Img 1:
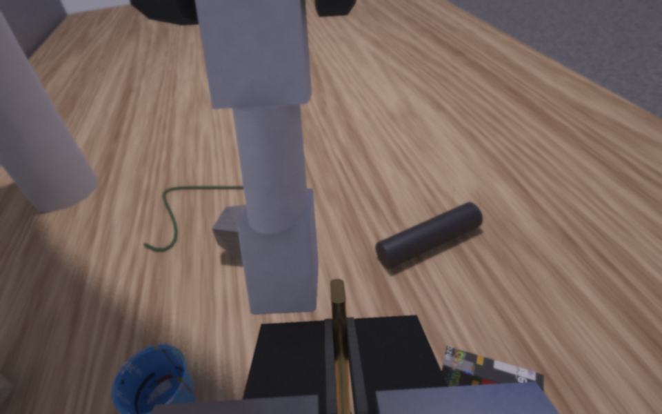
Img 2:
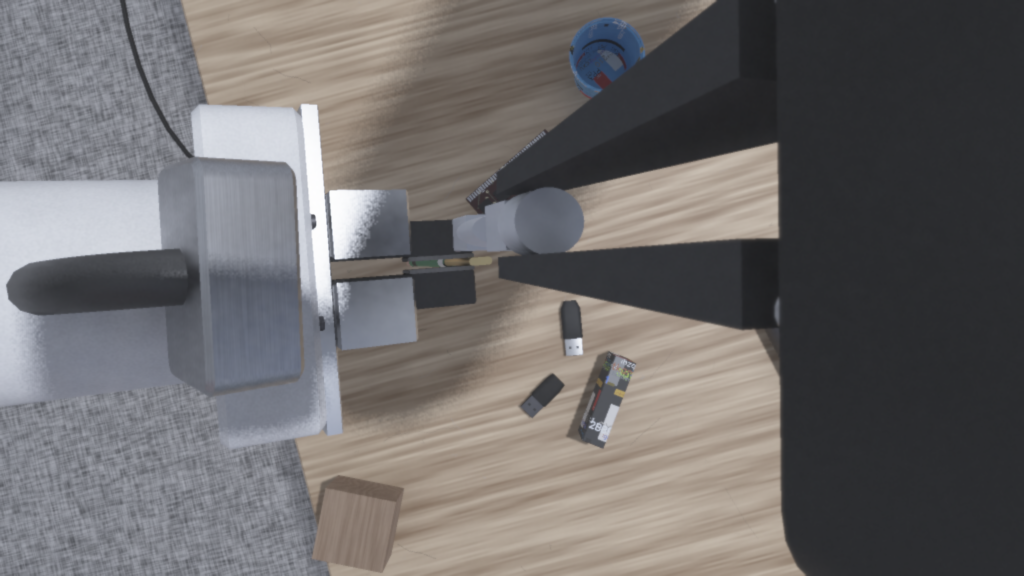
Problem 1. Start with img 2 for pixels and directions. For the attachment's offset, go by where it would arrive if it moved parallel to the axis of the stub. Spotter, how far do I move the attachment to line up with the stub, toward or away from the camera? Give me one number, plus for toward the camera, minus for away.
-1.6 mm
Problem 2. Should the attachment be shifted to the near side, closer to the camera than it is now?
No
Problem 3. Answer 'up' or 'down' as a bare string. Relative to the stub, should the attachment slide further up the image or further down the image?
down
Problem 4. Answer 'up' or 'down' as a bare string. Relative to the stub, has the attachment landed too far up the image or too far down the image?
up
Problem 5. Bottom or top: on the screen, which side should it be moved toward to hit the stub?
bottom
